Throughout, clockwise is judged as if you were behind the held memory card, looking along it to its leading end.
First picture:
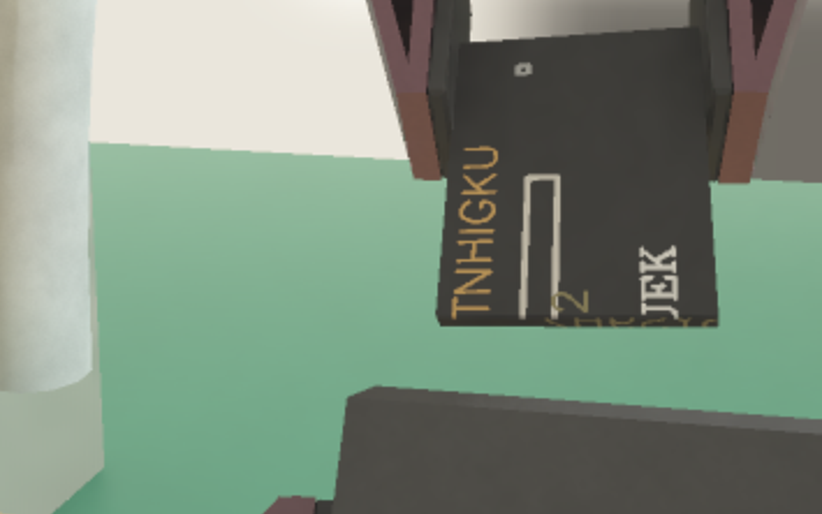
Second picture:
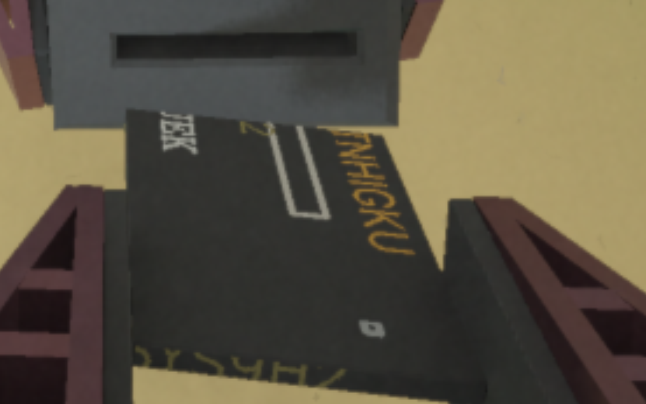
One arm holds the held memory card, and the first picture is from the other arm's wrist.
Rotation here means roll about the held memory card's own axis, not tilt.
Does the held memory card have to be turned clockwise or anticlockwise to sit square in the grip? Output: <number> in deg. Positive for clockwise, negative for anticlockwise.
-5
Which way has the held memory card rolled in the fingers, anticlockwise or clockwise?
Clockwise
